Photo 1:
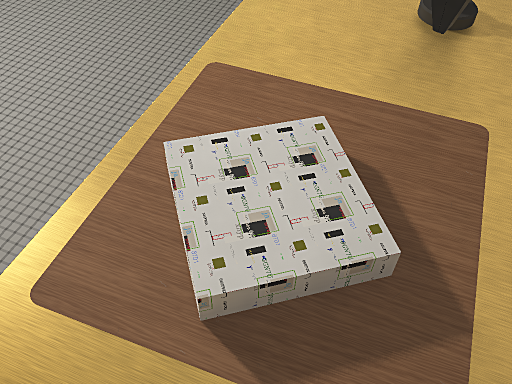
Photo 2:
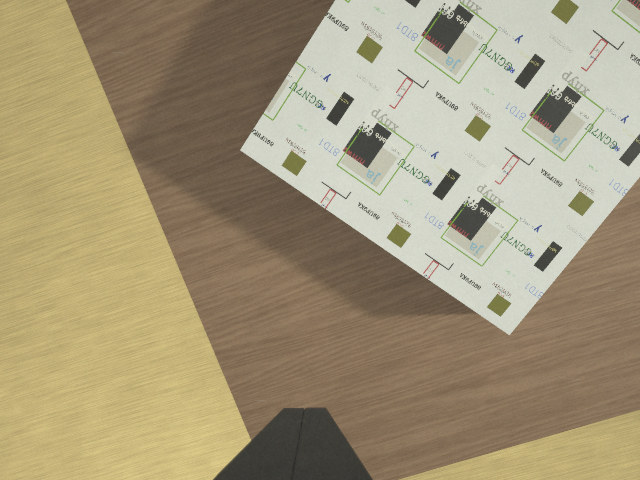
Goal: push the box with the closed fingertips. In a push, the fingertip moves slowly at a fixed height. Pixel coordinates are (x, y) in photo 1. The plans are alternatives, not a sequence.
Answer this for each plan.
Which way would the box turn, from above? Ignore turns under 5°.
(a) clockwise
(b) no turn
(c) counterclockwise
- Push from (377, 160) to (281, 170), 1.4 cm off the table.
c
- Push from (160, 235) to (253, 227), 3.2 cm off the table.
c
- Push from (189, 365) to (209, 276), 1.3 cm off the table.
a
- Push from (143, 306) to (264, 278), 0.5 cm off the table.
c
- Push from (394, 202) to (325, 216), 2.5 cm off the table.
a
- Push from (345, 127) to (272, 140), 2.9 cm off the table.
c
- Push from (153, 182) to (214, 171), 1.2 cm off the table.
a
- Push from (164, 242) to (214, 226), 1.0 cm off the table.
b
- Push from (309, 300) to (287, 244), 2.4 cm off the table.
b
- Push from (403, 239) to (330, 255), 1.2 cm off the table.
a
